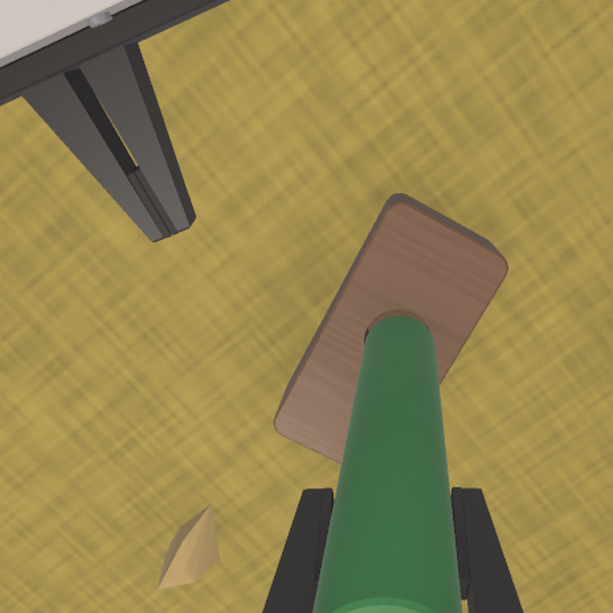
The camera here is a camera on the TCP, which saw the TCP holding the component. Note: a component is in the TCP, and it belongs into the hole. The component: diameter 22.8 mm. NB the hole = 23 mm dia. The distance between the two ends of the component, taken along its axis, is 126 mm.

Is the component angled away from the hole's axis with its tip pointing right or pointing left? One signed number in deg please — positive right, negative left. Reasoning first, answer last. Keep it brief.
Tip at [399, 349]
50 mm back along its center line: [396, 420]
If it were straight, that would be at [402, 414]
The difference has a component of 6.0 px left
At about 4.03 px/mm, that's 6.0 / 4.03 = 1.5 mm
Its rear end leans asin(1.5 / 50) = 2° that way, so its tip points right
Final answer: +2
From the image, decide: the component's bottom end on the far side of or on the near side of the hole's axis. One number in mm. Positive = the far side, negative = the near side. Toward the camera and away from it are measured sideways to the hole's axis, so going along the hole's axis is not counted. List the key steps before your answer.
Tip at [399, 349], hole at [397, 342]
Gap along the axis ≈ 10.5 mm
Pushed straight in, it lands at [399, 339]
Its miss has a component of 2.8 px to the near side
Scale that way ≈ 2.82 px/mm
Offset = 2.8 / 2.82 = 1.0 mm
Final answer: -1.0
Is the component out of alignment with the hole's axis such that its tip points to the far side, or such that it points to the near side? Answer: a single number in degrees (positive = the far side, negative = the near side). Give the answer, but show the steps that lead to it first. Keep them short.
If it were straight, the component would be seen about 19° from end-on
It's seen about 21° from end-on
Its rear end leans 21 - 19 = 2° to the far side, so its tip points to the near side
Final answer: -2
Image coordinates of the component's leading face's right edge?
[435, 348]
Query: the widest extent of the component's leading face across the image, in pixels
71 px
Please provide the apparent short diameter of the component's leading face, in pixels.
66 px
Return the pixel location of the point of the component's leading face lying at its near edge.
[398, 315]
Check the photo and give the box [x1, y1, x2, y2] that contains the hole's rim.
[363, 309, 431, 373]
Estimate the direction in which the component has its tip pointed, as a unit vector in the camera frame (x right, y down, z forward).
[0.02, -0.31, 0.95]
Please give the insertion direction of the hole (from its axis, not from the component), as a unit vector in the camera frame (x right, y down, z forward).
[0.00, -0.28, 0.96]
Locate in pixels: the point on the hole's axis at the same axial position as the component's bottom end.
[398, 352]
